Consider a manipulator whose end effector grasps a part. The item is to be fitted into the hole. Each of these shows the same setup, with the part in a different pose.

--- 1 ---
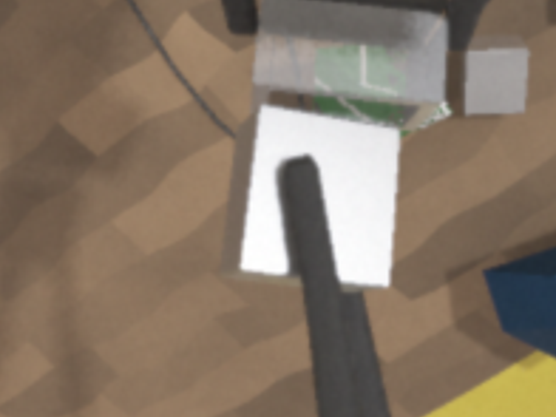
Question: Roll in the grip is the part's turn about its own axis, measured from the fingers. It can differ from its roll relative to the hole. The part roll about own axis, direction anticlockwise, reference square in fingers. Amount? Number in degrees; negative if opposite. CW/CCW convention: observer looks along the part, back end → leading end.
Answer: -29

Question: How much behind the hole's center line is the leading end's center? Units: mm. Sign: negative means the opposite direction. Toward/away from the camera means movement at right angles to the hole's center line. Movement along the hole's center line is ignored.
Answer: 0

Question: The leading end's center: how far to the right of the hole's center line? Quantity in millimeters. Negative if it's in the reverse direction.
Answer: -4

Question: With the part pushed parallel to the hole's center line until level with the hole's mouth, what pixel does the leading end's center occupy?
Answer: (317, 107)

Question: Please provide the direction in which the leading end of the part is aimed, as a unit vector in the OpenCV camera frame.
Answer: [0.11, -0.92, 0.37]

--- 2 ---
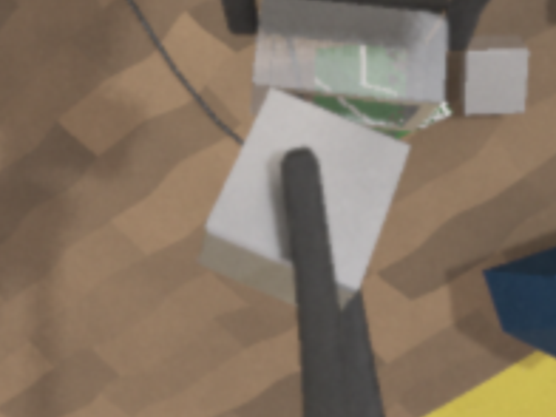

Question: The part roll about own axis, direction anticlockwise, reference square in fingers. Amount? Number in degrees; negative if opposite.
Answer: -20

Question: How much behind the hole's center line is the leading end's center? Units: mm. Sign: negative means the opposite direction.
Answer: -4

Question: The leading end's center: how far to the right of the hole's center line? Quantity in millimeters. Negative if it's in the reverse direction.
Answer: -1

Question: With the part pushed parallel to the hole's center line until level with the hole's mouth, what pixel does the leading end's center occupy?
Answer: (334, 104)

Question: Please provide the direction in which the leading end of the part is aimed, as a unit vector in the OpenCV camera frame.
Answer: [0.37, -0.73, 0.57]
